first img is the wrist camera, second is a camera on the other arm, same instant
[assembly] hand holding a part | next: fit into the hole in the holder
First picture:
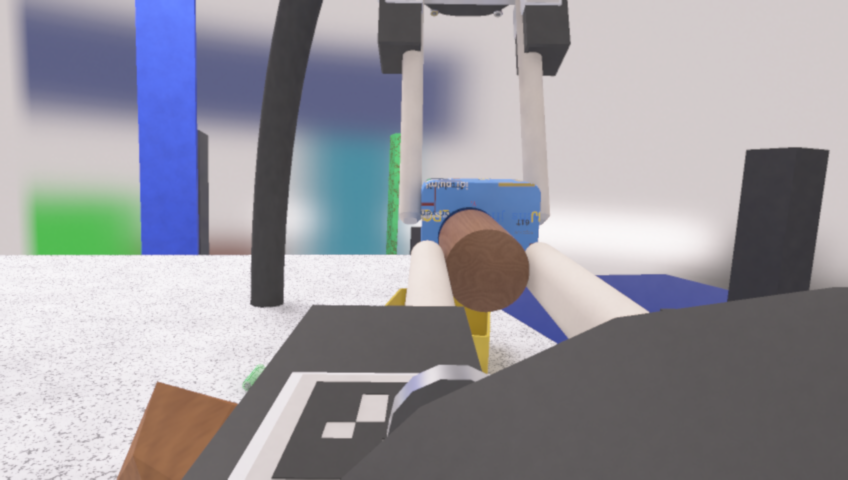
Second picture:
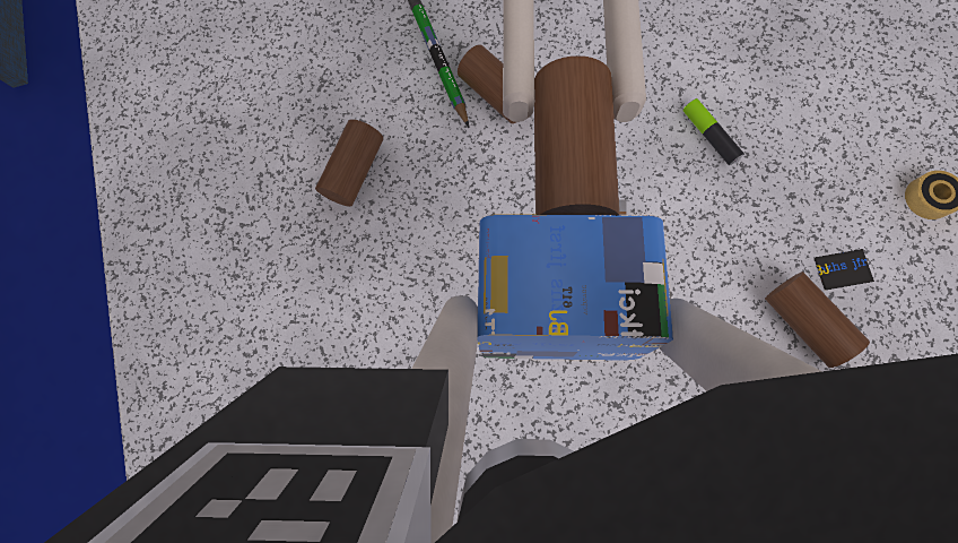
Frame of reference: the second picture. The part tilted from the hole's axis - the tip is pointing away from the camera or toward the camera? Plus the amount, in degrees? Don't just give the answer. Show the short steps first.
Tip at [577, 221]
30 mm back along its center line: [573, 127]
If it were straight, that would be at [573, 127]
The difference has a component of 0.0 px toward the camera
At about 1.81 px/mm, that's 0.0 / 1.81 = 0.0 mm
Its tail end leans asin(0.0 / 30) = 0° that way
So: 0°
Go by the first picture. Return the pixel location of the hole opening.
[468, 237]
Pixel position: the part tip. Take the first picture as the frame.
[470, 241]
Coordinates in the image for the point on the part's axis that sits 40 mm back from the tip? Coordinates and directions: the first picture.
[484, 266]
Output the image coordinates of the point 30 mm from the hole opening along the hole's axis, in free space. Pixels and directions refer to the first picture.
[477, 253]
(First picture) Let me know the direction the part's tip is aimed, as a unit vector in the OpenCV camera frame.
[0.00, -0.18, 0.98]
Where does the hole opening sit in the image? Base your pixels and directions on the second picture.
[578, 244]
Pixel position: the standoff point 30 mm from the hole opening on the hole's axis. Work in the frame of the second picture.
[574, 148]
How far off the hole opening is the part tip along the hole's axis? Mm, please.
7.0 mm
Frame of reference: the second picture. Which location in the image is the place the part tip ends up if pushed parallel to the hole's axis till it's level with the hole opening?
[578, 244]
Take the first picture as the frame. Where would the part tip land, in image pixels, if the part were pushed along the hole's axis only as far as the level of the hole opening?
[468, 238]
